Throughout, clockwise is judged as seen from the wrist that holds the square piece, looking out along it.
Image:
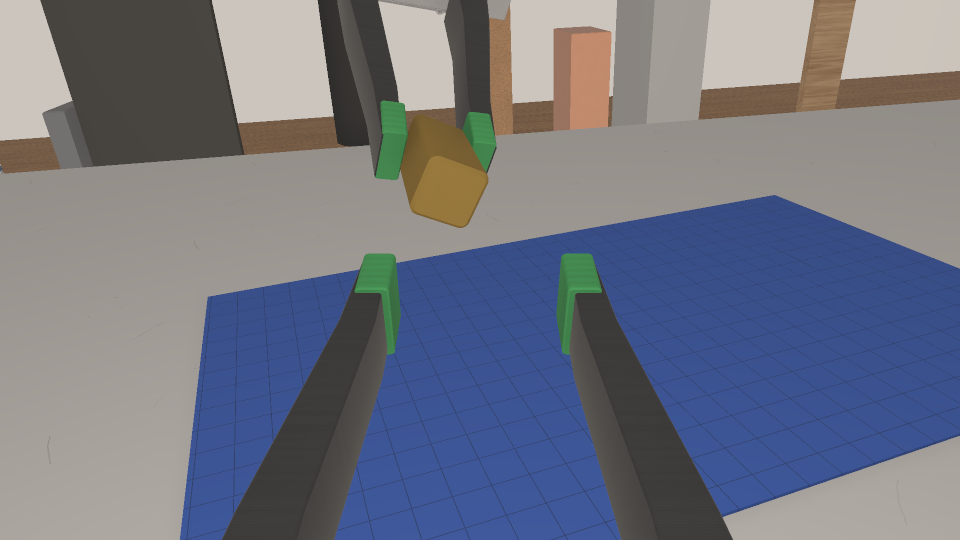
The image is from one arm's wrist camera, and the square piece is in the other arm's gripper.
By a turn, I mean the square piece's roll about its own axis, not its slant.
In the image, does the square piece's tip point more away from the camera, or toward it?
Toward

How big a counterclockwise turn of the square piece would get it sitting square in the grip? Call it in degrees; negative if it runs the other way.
-13.7
